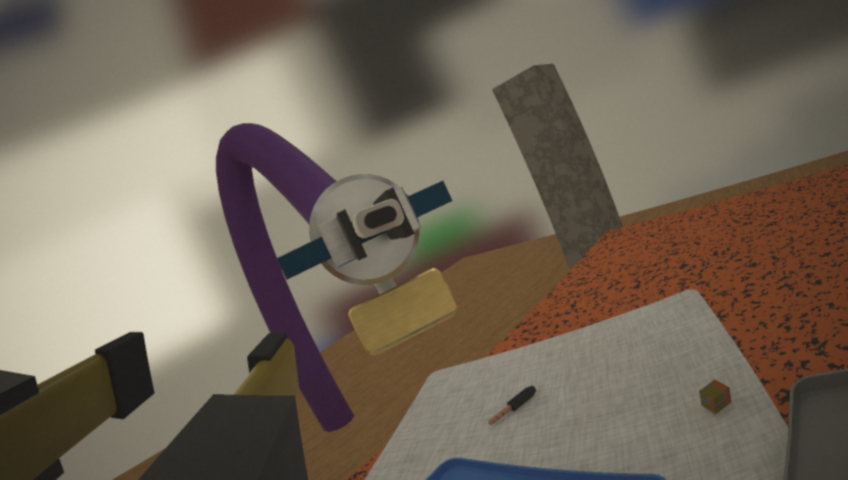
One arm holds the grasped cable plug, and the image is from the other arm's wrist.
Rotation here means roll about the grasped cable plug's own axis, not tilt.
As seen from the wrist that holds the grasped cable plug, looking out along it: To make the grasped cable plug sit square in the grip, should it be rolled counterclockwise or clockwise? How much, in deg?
Clockwise, 4.3°
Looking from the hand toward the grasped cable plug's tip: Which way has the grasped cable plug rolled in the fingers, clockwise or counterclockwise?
Counterclockwise
